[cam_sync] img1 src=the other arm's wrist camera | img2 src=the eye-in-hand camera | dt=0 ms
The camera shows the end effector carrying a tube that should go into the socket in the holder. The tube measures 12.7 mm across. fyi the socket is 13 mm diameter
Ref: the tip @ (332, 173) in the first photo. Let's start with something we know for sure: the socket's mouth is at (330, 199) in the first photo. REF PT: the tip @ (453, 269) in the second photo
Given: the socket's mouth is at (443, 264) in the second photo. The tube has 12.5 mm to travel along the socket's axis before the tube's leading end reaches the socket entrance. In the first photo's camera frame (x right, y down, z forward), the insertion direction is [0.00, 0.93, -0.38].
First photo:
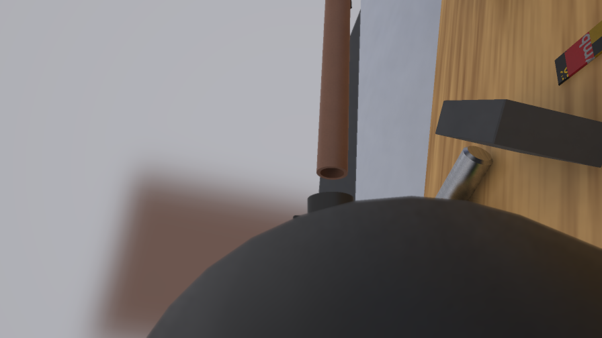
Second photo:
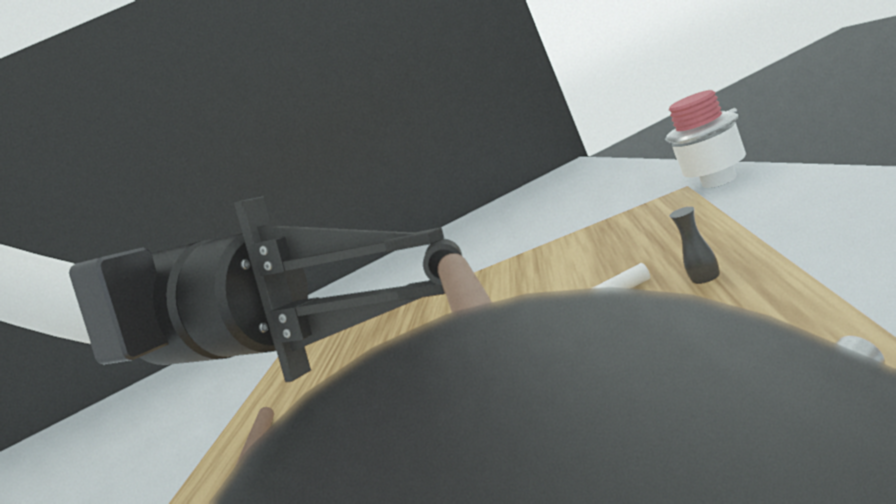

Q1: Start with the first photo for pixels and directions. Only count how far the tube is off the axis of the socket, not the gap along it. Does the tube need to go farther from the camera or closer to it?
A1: Closer to the camera, by 4.3 mm.

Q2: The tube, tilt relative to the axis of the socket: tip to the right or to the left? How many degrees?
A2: Left, 3°

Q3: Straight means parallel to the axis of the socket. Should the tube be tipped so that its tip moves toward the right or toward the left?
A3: Its tip should move toward the right.

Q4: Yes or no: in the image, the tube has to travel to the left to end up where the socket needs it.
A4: Yes

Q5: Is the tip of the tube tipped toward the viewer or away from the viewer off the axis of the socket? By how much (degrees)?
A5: Toward, 4°

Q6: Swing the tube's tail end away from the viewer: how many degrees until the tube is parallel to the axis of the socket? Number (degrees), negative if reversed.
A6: -4
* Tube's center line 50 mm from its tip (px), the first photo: (335, 74)
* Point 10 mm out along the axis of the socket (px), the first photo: (329, 175)
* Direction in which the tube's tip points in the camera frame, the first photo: [-0.06, 0.90, -0.44]
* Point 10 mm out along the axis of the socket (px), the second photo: (443, 267)
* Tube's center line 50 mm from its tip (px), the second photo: (466, 297)
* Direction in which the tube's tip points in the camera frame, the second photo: [-0.08, -0.16, 0.98]
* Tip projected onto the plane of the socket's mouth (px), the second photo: (453, 264)
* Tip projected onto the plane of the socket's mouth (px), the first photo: (332, 202)

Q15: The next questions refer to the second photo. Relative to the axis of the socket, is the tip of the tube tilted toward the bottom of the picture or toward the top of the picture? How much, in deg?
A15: Up, 3°

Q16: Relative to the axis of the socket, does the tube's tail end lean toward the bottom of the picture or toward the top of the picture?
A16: Down

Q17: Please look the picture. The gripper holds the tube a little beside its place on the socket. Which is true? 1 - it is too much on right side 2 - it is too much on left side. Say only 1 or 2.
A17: 1

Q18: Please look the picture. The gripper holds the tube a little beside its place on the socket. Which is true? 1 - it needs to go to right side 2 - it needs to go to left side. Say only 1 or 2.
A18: 2
